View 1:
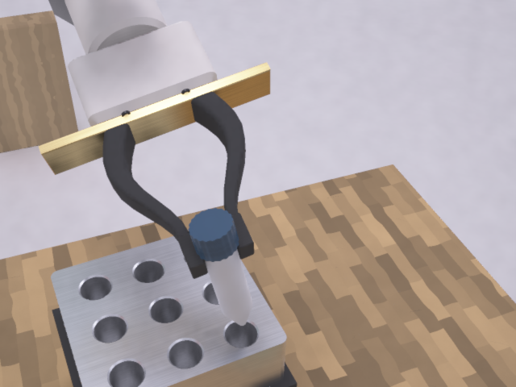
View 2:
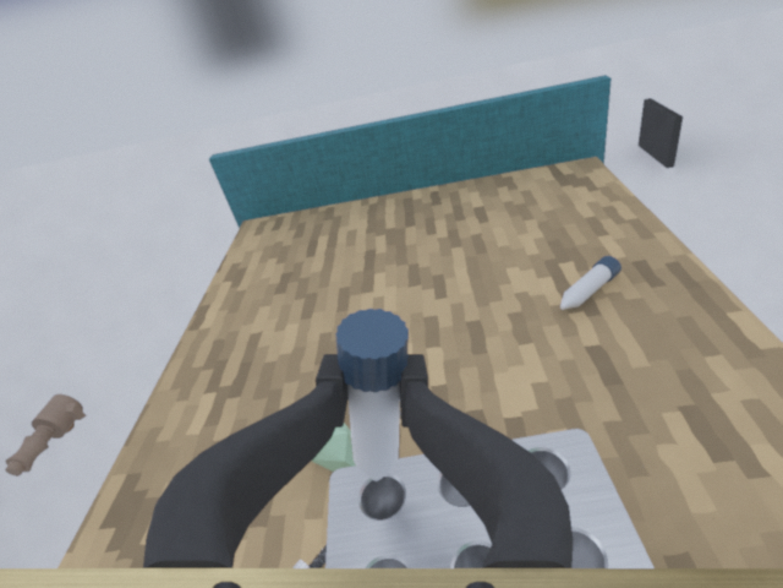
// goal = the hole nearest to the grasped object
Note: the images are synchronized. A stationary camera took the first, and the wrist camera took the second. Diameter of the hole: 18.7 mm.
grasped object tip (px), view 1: (242, 322)
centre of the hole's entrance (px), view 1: (241, 332)
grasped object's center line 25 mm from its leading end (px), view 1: (233, 295)
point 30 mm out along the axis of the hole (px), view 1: (241, 298)
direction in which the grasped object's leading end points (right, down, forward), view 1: [0.17, 0.72, 0.68]
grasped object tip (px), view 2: (376, 475)
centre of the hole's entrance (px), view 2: (382, 495)
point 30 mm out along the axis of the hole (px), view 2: (366, 454)
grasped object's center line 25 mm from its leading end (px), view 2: (375, 439)
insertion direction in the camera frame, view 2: [0.19, 0.79, 0.58]
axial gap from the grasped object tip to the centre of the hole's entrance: 11.8 mm
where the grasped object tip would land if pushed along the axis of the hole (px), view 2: (382, 491)
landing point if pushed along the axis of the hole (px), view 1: (242, 335)

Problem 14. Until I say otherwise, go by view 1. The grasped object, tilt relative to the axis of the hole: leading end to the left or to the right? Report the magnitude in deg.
11° right

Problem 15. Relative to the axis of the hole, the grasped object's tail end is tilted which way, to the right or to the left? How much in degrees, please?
11° left

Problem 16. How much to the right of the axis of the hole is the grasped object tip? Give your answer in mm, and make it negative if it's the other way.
+0.7

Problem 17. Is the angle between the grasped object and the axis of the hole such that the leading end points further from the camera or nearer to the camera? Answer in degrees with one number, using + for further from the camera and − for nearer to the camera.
+2

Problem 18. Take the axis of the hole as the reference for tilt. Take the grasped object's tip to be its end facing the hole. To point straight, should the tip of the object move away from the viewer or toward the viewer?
toward

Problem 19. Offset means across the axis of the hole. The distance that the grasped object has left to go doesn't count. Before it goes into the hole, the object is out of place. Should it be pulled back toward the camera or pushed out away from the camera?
Pushed out

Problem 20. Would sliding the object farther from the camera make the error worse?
No

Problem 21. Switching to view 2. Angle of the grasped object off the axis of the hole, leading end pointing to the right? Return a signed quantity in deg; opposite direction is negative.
-10

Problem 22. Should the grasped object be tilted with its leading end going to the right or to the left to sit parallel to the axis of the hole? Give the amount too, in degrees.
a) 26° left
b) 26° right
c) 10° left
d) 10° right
d
